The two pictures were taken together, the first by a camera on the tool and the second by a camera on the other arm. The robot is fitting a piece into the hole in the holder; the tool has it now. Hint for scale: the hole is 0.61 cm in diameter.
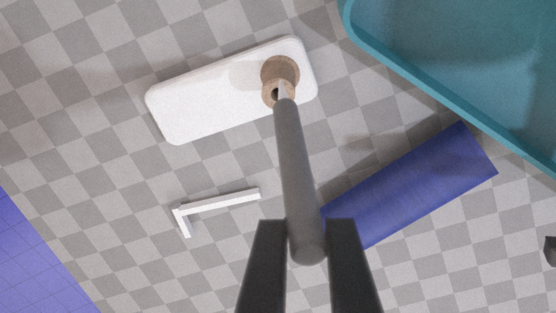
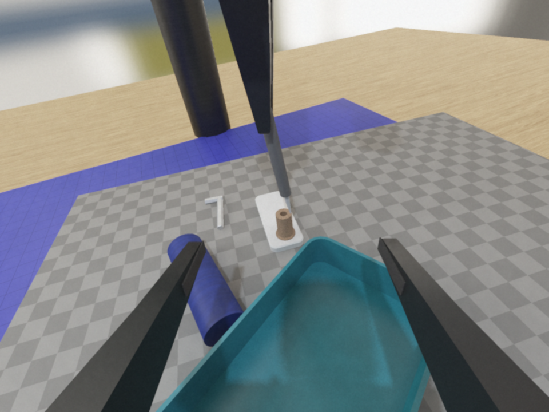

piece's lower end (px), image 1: (280, 81)
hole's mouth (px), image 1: (278, 94)
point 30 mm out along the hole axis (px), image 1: (275, 126)
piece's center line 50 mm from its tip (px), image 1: (292, 152)
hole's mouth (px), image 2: (283, 213)
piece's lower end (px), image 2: (290, 213)
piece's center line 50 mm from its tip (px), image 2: (278, 166)
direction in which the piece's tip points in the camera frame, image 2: [0.21, 0.67, 0.71]
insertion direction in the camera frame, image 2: [0.10, 0.75, 0.65]
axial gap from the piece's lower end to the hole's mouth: 1 mm
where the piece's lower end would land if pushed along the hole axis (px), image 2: (290, 214)
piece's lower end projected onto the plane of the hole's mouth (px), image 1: (280, 79)
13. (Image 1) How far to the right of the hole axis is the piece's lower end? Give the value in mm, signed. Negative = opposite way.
0
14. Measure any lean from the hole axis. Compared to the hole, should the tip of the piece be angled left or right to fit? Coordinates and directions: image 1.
Right.
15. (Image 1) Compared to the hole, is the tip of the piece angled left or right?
Left.
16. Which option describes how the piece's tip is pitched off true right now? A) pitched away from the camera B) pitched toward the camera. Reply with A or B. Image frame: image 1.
B
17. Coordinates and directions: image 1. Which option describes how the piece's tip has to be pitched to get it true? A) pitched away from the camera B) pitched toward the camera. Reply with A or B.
A
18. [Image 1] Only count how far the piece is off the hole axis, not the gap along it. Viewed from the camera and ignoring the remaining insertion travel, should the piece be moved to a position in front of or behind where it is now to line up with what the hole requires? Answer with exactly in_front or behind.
behind
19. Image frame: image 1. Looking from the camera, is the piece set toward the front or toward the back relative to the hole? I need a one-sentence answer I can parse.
It is set toward the front.
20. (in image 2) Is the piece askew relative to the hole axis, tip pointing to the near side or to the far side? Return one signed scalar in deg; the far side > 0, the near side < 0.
5
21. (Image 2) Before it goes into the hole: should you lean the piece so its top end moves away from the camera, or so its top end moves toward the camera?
away
